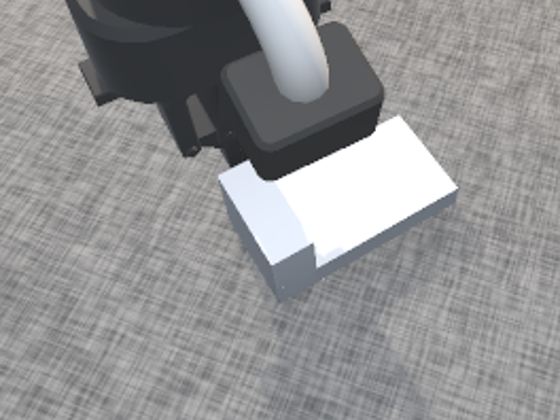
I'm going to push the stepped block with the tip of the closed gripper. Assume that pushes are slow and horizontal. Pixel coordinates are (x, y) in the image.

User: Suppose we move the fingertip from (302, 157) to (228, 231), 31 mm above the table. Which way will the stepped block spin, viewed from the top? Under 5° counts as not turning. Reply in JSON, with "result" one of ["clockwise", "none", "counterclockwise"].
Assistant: {"result": "counterclockwise"}
